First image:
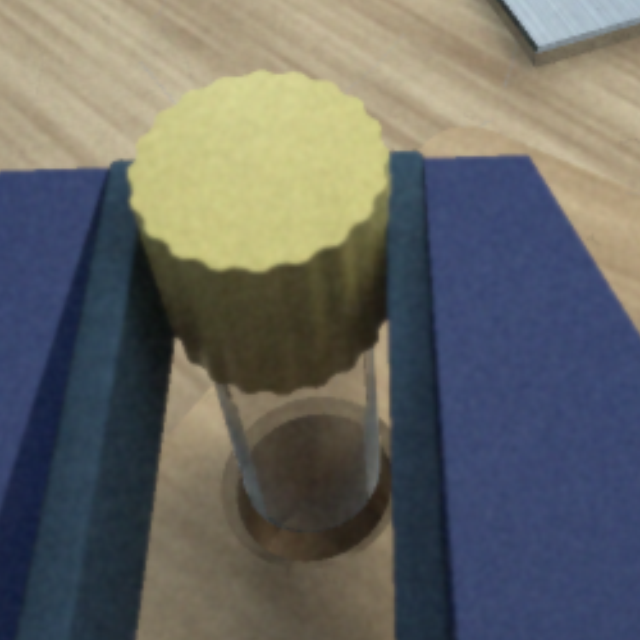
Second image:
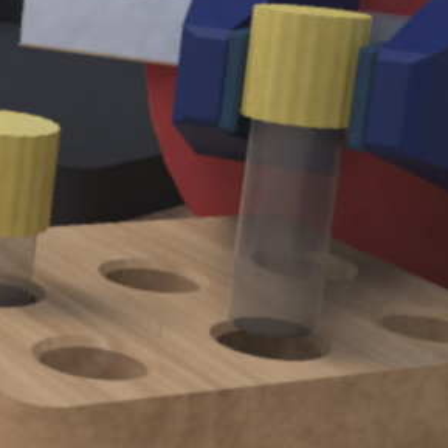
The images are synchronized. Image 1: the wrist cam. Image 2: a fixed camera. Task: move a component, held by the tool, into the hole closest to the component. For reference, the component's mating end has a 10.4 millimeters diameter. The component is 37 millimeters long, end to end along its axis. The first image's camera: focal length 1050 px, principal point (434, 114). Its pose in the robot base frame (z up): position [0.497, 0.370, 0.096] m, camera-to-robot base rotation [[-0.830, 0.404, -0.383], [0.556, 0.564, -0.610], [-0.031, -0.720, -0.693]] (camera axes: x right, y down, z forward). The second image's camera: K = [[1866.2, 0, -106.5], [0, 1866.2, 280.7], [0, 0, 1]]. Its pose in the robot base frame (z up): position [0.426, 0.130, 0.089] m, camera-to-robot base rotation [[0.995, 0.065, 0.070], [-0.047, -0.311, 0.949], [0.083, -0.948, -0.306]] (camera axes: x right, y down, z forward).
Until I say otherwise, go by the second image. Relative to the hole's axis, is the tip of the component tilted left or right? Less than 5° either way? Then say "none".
none
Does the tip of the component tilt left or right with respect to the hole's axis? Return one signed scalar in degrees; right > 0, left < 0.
1
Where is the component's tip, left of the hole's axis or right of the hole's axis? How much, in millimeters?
Left, 0.1 mm
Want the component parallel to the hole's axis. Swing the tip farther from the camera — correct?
Yes
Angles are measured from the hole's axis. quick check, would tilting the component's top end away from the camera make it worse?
yes
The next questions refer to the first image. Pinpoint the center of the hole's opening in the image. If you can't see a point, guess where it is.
(313, 477)
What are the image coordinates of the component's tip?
(312, 468)
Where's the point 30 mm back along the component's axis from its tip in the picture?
(272, 238)
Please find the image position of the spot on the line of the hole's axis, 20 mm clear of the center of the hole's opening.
(278, 327)
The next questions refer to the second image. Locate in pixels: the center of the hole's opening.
(270, 339)
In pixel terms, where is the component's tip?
(271, 327)
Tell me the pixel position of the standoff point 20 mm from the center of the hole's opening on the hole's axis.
(295, 173)
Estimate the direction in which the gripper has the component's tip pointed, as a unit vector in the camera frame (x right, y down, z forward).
[-0.08, 0.97, 0.23]
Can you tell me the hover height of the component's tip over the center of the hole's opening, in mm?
1.5 mm
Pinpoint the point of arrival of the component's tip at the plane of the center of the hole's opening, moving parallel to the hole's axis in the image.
(269, 339)
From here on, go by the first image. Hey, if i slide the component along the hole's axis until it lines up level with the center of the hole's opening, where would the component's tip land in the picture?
(314, 478)
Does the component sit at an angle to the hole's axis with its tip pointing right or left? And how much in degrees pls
Left, 1°
